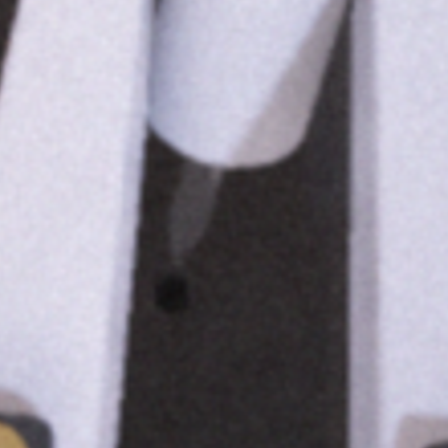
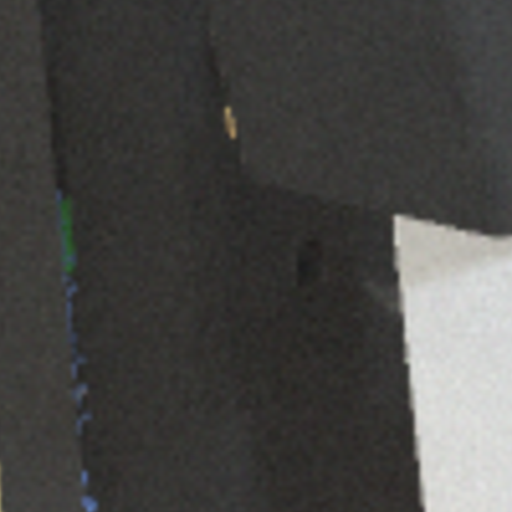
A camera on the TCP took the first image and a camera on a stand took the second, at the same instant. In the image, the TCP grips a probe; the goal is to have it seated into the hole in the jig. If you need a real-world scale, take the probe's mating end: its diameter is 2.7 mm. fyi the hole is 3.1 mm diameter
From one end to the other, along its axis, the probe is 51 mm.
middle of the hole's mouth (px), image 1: [173, 293]
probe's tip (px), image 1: [175, 263]
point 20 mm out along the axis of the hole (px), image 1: [176, 136]
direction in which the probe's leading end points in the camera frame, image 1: [-0.21, 0.82, 0.52]
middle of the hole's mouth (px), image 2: [309, 262]
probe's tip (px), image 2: [356, 275]
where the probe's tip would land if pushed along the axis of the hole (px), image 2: [308, 263]
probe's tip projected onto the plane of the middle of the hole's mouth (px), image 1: [175, 292]

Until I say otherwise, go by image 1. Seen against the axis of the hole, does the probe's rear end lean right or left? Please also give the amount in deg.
right, 11.1 degrees

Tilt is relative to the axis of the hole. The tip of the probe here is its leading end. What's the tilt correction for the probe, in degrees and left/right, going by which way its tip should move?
11.1° right

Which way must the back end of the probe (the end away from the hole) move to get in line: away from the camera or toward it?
Toward it
